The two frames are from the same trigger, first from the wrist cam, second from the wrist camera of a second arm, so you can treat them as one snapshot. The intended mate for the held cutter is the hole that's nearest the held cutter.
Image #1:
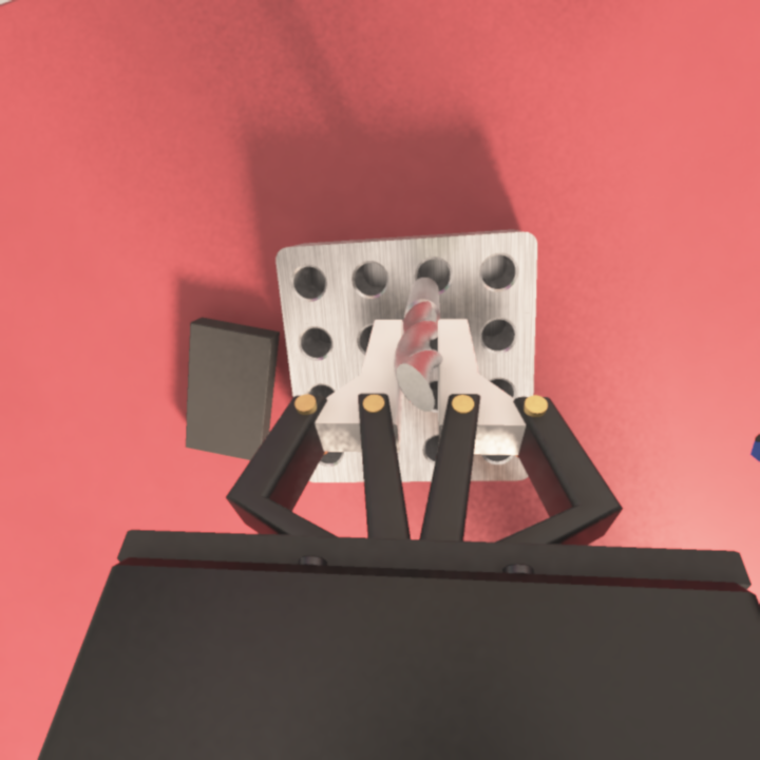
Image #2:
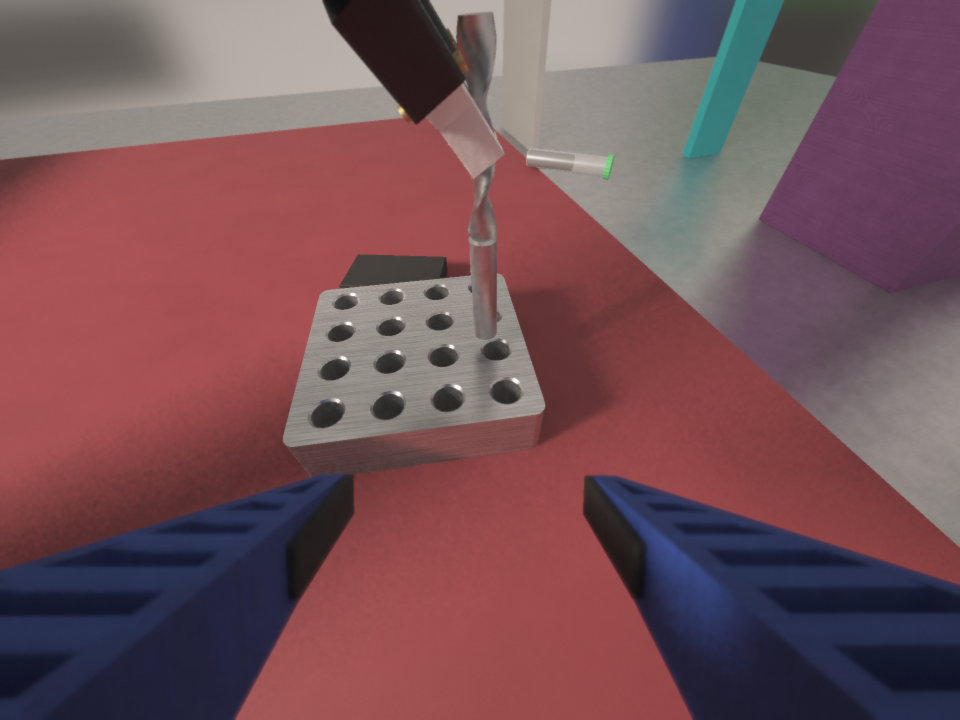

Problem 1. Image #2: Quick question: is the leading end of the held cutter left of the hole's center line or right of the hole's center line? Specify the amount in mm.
5 mm left

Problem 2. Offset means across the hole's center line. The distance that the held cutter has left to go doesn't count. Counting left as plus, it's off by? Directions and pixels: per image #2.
5 mm

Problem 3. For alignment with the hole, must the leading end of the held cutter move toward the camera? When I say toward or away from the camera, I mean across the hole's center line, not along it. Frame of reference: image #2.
Yes

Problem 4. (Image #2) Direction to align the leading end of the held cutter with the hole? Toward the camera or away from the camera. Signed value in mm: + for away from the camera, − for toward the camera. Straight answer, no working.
-3

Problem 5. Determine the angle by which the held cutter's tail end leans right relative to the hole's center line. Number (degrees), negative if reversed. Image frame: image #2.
-1

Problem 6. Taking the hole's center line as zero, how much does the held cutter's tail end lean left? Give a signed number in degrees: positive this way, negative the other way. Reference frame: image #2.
1
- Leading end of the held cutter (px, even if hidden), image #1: [424, 290]
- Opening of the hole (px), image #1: [433, 276]
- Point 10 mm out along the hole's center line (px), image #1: [433, 279]
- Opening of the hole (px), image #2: [496, 349]
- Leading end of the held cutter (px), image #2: [485, 333]
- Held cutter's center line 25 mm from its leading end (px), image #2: [484, 294]
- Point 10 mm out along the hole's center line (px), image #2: [496, 335]
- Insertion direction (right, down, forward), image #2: [0.02, 0.68, 0.73]
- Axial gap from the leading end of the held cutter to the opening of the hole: 8 mm
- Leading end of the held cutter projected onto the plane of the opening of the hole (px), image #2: [485, 345]
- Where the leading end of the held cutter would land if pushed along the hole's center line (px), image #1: [425, 288]
